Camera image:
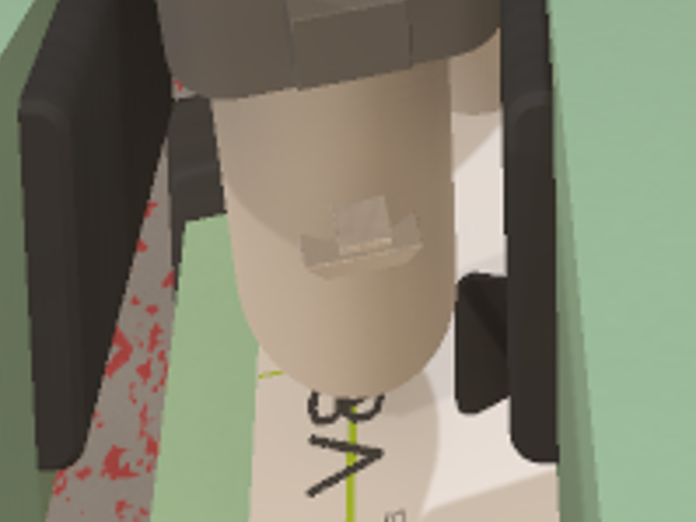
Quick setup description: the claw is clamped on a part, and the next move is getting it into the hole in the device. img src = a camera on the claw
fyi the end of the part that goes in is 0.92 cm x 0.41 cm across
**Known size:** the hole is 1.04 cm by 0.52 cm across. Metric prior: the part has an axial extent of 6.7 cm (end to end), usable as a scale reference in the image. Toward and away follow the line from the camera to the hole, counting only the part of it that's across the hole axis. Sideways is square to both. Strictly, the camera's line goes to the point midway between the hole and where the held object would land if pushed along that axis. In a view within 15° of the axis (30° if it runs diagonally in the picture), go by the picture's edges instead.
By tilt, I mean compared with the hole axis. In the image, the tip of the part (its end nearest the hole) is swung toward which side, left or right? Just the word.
left
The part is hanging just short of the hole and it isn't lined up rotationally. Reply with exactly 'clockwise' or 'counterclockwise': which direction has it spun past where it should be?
counterclockwise
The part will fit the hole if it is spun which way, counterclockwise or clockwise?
clockwise
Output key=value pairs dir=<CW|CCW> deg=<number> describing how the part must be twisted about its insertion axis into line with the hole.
dir=CW deg=12.1
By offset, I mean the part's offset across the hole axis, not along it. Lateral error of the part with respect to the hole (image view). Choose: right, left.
Left
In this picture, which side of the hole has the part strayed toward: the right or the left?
It has strayed toward the left.
